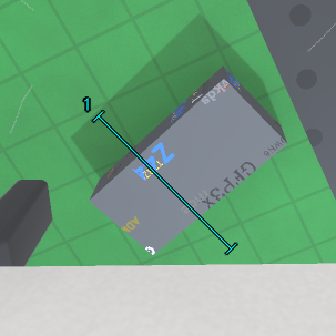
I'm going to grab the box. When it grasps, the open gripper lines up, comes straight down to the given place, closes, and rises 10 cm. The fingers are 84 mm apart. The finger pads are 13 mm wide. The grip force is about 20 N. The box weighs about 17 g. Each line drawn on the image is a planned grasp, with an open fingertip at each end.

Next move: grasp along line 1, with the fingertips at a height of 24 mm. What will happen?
The fingers miss it, and close on air.
